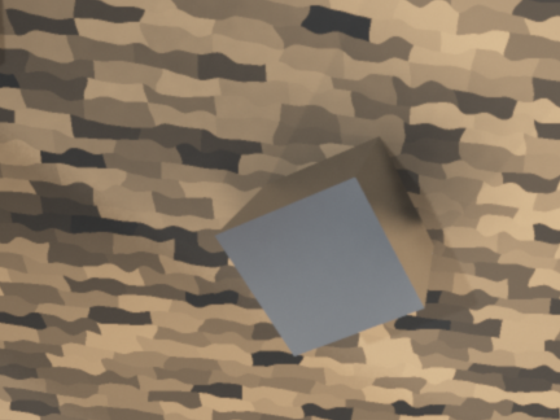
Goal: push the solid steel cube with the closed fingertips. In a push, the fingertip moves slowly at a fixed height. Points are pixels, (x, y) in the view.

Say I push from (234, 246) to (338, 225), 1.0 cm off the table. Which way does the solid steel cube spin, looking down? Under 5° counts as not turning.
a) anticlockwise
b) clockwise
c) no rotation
c
